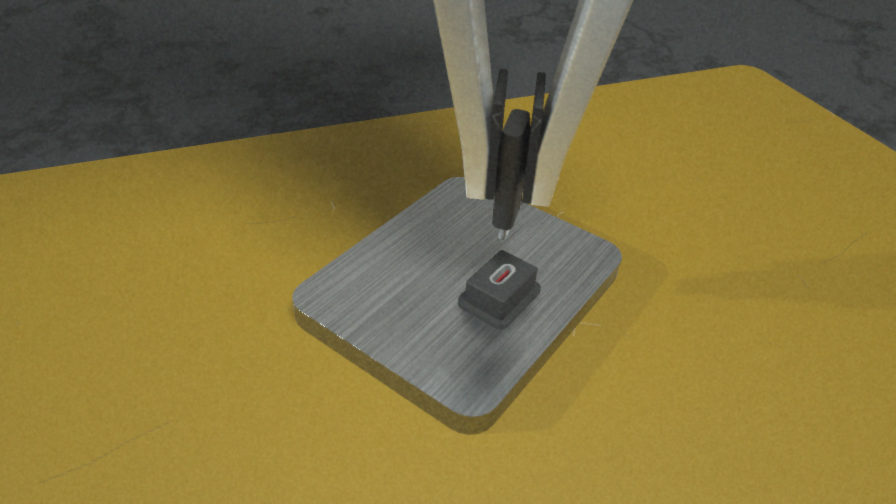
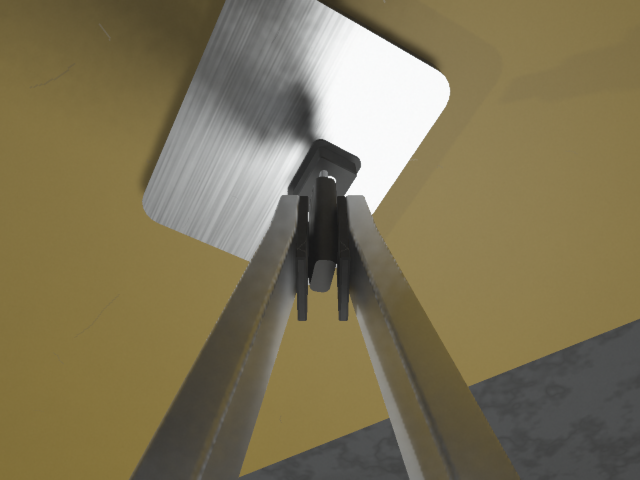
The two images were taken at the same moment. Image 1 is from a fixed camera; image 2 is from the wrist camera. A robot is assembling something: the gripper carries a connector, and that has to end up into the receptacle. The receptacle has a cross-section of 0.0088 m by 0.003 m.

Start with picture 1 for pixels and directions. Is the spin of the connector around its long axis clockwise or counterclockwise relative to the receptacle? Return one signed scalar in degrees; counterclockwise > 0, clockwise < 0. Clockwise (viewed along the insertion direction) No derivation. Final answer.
18

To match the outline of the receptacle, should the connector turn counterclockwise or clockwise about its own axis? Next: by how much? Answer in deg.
Clockwise, 18°

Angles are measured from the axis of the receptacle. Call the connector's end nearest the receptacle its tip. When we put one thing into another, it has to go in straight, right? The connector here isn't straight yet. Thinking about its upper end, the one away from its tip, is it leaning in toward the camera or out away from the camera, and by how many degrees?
In toward the camera, 9 degrees.

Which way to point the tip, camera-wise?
Toward the camera.

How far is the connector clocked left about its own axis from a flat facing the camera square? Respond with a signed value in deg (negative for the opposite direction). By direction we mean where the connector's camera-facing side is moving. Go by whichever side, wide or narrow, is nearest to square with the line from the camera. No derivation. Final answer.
11

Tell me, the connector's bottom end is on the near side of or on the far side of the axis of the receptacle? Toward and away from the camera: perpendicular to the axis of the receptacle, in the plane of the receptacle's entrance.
Far side

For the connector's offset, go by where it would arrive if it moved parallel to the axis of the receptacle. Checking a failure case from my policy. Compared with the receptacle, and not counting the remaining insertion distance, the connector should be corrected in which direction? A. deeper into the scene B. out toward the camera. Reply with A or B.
B

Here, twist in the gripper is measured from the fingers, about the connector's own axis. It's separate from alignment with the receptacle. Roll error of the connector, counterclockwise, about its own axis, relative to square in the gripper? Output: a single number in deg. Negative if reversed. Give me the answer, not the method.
-10

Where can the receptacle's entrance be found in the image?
[502, 274]

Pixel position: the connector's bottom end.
[505, 230]

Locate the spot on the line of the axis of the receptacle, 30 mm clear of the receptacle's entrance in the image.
[514, 193]

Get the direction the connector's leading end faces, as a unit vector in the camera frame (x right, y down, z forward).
[0.00, 0.65, 0.76]

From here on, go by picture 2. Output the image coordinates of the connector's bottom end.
[322, 180]

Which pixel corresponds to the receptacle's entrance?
[324, 189]

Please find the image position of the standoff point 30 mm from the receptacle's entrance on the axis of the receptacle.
[327, 239]

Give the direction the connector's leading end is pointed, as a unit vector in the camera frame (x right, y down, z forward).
[0.00, -0.66, 0.75]

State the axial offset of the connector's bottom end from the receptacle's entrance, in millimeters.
10 mm

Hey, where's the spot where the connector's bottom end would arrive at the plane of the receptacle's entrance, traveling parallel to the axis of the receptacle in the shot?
[321, 166]

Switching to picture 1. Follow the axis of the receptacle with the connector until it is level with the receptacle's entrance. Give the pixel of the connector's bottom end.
[501, 256]
